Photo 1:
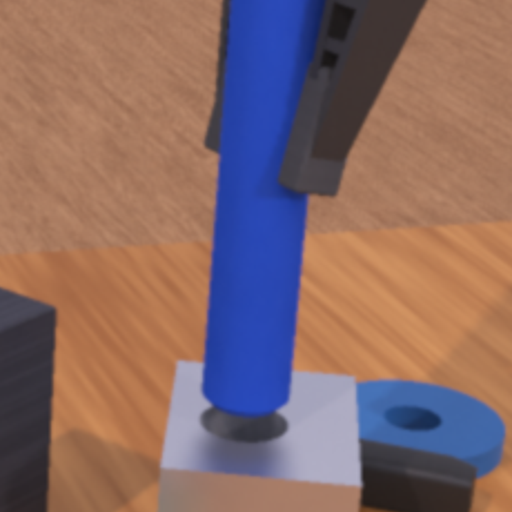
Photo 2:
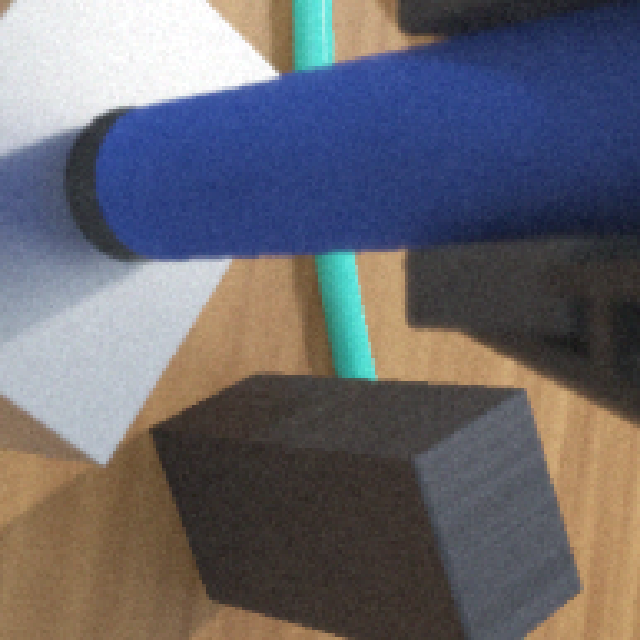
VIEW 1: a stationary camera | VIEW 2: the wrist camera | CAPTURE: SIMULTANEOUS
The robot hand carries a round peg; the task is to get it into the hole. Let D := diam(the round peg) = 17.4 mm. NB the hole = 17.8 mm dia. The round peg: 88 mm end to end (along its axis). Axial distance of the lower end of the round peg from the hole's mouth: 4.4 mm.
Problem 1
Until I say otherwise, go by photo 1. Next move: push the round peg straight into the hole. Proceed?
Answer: Yes. It's lined up and straight, so guide it straight in.
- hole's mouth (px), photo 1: (243, 422)
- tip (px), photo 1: (244, 402)
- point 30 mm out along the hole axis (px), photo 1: (256, 281)
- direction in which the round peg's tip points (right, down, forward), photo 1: [-0.05, 0.94, 0.35]
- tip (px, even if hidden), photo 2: (159, 182)
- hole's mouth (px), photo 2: (138, 184)
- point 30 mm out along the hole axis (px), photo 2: (299, 163)
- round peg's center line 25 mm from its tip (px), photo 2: (296, 165)
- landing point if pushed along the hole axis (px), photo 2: (139, 185)
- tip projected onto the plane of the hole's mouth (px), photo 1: (243, 422)
